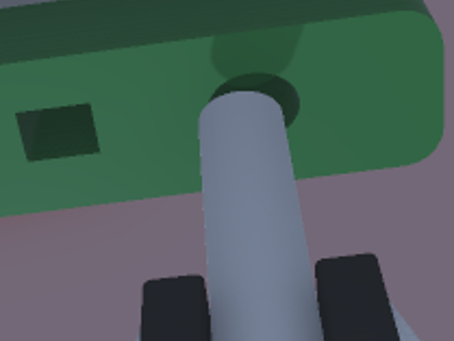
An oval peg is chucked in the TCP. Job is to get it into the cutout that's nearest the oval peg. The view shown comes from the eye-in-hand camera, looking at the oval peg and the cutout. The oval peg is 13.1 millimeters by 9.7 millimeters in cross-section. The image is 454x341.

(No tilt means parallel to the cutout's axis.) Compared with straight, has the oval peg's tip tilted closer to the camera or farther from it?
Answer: Closer to the camera.

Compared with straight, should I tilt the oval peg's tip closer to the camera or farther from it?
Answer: Farther from the camera.

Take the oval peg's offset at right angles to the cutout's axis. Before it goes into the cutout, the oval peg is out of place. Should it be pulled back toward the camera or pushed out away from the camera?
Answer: Pushed out

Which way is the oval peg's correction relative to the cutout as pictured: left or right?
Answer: Right

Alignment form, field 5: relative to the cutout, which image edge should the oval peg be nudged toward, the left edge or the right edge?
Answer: Right edge
